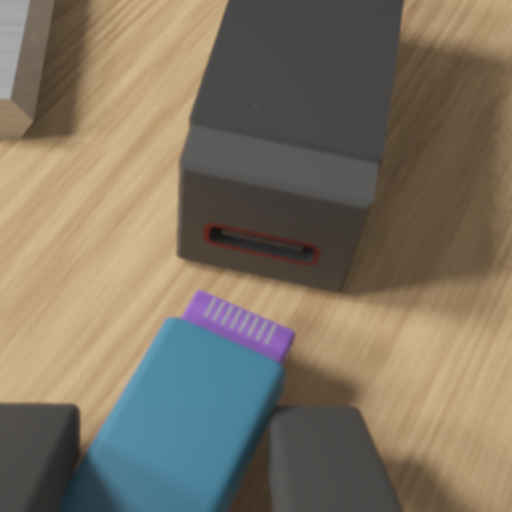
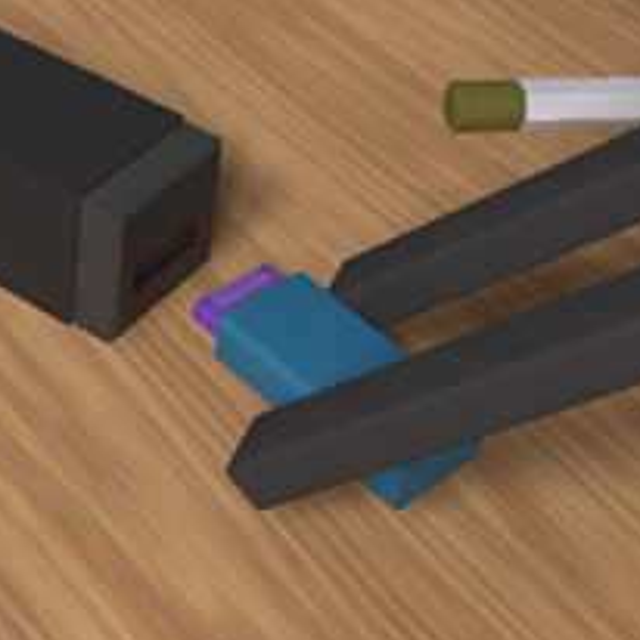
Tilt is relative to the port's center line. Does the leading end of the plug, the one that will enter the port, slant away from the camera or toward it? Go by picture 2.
away
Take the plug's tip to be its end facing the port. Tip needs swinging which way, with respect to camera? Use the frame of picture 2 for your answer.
Toward the camera.
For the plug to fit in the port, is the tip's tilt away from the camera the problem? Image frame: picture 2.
Yes
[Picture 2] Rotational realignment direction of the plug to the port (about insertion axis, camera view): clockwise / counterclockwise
clockwise
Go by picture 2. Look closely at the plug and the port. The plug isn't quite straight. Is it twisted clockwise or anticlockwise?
anticlockwise
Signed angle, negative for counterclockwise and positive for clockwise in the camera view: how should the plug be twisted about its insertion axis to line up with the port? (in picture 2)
2°
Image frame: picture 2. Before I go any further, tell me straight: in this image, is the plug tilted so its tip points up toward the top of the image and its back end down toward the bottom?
Yes
